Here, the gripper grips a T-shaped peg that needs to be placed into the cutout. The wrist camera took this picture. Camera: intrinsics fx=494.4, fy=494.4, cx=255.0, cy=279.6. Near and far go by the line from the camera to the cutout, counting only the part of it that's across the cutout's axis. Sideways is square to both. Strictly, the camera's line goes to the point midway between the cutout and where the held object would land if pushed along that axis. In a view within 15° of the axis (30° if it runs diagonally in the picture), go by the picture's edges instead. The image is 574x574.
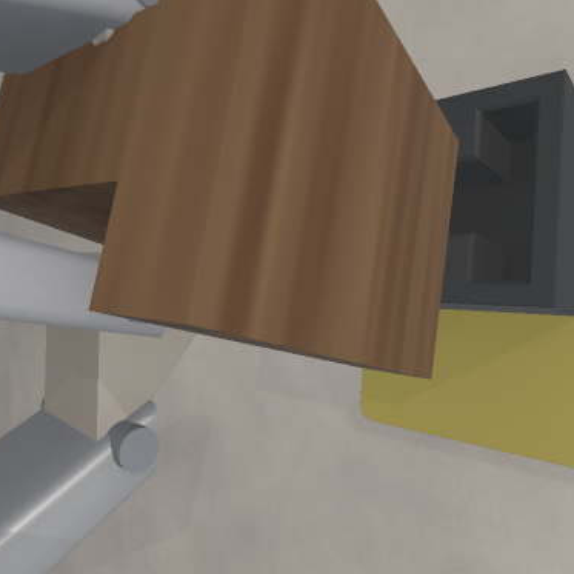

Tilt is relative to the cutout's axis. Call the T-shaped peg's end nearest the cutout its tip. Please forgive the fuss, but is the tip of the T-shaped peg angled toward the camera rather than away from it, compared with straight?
No
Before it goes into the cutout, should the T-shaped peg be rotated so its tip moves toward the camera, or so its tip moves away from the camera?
It should be rotated so its tip moves toward the camera.
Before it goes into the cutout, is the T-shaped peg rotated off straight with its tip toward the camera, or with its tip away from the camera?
It's rotated with its tip away from the camera.
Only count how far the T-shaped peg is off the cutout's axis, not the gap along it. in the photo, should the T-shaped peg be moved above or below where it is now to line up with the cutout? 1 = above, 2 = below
1
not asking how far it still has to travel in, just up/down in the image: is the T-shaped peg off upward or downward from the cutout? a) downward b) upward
a
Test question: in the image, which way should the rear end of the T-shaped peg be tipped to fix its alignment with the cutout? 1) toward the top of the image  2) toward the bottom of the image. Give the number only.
2
